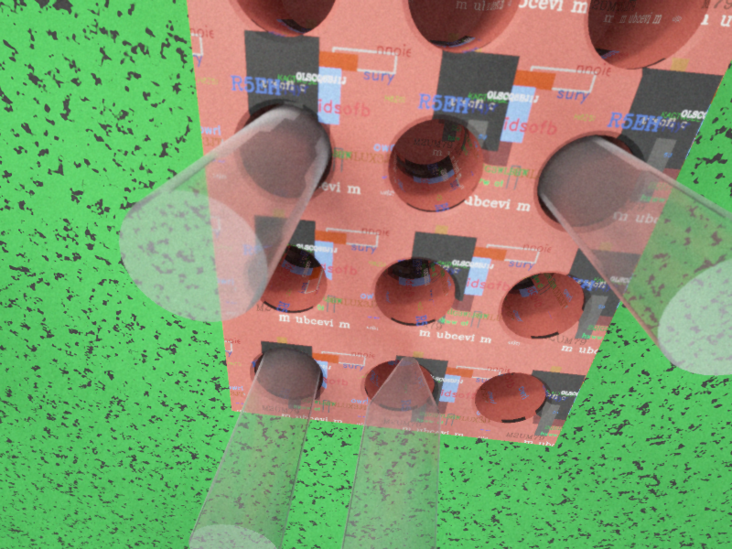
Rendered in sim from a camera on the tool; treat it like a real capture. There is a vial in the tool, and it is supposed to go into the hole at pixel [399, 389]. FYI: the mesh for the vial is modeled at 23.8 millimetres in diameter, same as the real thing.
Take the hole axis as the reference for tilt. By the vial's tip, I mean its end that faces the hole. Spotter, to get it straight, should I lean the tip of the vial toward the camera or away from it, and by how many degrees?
Away from the camera, 9.7°

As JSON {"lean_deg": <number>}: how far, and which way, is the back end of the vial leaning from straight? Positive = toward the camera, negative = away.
{"lean_deg": -9.7}

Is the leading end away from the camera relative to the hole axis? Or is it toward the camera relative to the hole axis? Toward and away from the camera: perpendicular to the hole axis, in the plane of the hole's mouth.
toward

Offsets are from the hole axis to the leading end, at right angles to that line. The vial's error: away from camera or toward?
Toward the camera.

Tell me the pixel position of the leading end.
(409, 361)

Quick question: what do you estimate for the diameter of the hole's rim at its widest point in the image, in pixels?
70 px

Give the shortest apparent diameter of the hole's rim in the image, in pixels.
51 px

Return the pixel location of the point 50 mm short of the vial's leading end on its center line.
(393, 507)

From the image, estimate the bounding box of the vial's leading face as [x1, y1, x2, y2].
[401, 356, 417, 367]

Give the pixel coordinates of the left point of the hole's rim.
(364, 389)

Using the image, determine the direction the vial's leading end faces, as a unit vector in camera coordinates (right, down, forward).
[0.16, -0.64, 0.75]

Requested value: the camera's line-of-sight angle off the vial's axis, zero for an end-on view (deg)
51.6°

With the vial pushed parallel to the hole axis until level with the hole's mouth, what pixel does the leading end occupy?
(409, 355)
